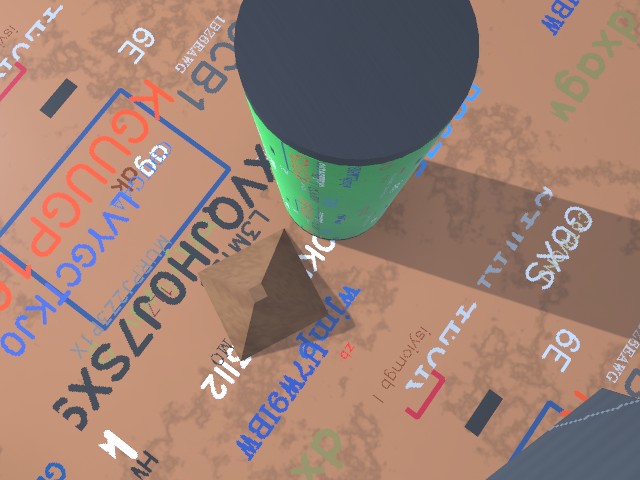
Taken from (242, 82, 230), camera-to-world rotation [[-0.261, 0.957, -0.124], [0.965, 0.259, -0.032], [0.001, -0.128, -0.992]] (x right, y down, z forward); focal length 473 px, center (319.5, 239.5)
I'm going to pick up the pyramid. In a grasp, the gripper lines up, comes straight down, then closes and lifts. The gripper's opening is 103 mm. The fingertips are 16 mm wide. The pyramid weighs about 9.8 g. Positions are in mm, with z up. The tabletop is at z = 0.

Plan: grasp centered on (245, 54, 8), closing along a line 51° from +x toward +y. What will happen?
It slips out of the fingers as they lift.
